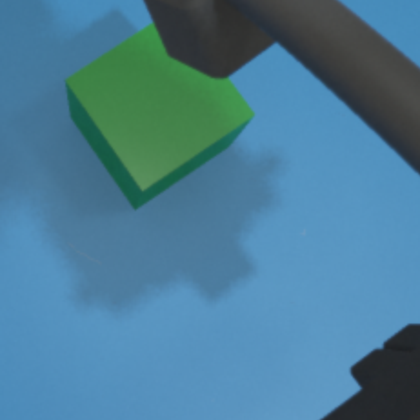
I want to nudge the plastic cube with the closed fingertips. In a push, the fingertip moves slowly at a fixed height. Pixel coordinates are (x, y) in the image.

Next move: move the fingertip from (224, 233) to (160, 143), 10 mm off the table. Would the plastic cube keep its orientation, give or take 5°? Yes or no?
Yes
